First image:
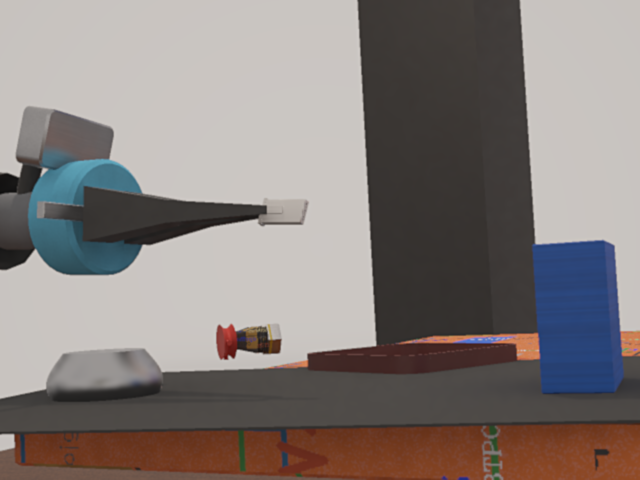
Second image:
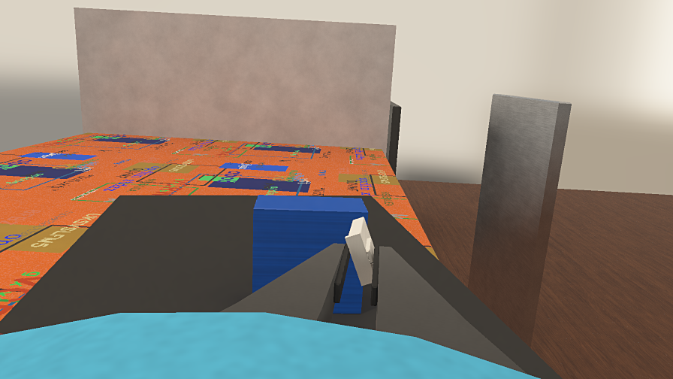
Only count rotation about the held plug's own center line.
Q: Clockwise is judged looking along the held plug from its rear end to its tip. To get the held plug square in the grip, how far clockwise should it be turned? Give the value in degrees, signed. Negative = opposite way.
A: +21
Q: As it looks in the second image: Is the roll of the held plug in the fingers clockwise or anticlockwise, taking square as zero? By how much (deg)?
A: 21° anticlockwise
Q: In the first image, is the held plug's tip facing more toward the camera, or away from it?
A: toward
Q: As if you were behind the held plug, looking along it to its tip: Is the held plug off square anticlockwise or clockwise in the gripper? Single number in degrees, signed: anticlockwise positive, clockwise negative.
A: +21
